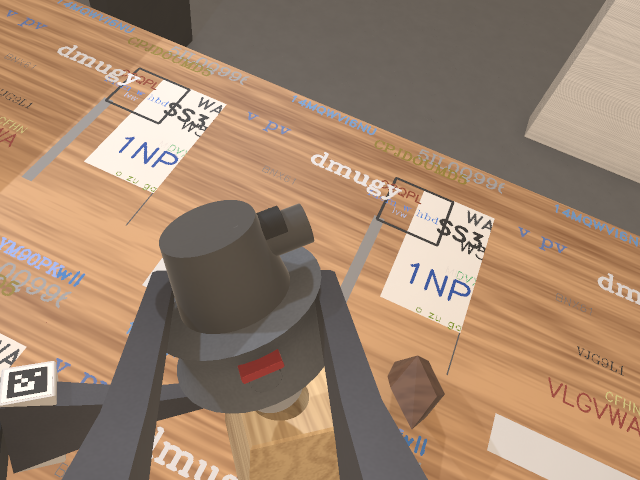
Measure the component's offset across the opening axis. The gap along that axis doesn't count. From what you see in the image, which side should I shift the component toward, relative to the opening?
The right

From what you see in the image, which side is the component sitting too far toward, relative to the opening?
The left

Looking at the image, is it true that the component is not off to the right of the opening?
Yes

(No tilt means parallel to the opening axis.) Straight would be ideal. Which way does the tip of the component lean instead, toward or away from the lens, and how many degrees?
Away from the lens, 2°

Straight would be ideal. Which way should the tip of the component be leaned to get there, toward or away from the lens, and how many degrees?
Toward the lens, 2°

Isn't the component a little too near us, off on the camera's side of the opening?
Yes

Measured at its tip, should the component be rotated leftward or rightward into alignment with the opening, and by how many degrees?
Leftward, 18°
